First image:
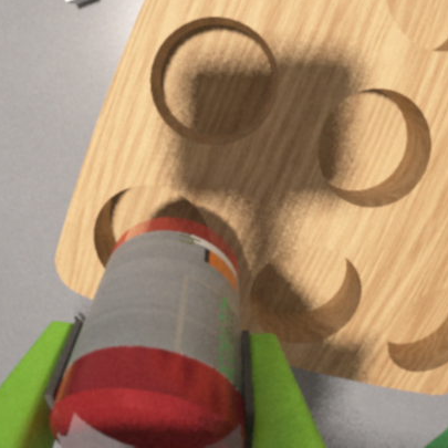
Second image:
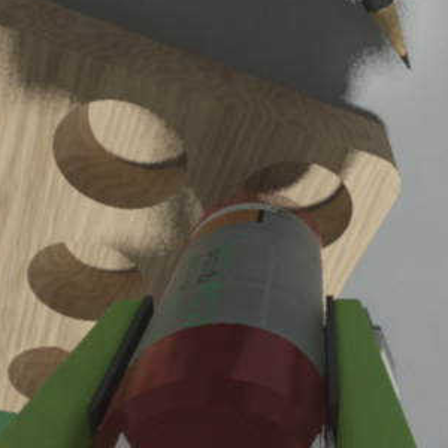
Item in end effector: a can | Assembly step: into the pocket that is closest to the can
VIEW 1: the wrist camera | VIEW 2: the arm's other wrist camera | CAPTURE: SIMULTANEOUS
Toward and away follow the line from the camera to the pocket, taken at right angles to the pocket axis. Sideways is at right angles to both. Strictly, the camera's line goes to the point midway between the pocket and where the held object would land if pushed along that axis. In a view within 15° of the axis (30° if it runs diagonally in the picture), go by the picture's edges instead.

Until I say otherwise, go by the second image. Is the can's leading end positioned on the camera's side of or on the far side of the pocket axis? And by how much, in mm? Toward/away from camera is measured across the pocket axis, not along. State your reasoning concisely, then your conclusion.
The second image: leading end at (258, 244), pocket at (294, 210)
The first image: leading end at (174, 268), pocket at (150, 242)
Let g be the gap along the axis, d the offset away from the second image's camera, and s the offset to the right in the second image
s ≈ -8.5 mm
In the second image it looks 8.6 mm out along the axis: 0.65 g + 0.76 d + 0.04 s = 8.6
In the first image it looks 3.6 mm out along the axis: 0.41 g - 0.87 d + 0.27 s = 3.6
Solving: g = 14.0 mm, d = -0.2 mm
Answer: Camera's side, 0.2 mm

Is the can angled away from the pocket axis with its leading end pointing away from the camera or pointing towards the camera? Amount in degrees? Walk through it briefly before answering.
Leading end at (258, 244)
30 mm back along its center line: (238, 338)
If it were straight, that would be at (238, 359)
The difference has a component of 18.7 px towards the camera
At about 3.45 px/mm, that's 18.7 / 3.45 = 5.4 mm
Its rear end leans asin(5.4 / 30) = 10° that way, so its leading end points away from the camera
Answer: Away, 10 deg

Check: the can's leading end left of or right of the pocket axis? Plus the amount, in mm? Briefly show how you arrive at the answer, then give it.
Leading end at (258, 244), pocket at (294, 210)
Gap along the axis ≈ 14.0 mm
Pushed straight in, it lands at (264, 207)
Its miss has a component of 29.6 px left
Scale that way ≈ 3.49 px/mm
Offset = 29.6 / 3.49 = 8.5 mm
Answer: Left, 8.5 mm
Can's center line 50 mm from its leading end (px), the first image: (147, 434)
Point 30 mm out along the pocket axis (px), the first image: (129, 292)
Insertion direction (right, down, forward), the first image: [-0.07, -0.13, 0.99]
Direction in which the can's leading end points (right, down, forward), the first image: [-0.06, -0.31, 0.95]
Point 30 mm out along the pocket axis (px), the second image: (287, 300)
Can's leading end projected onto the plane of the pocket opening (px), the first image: (180, 247)

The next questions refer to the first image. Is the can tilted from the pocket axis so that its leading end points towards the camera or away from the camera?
Towards

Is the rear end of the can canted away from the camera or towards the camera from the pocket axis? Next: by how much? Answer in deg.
Away, 10 deg

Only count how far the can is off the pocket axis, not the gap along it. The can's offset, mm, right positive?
8.3 mm

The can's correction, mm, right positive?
-8.3 mm
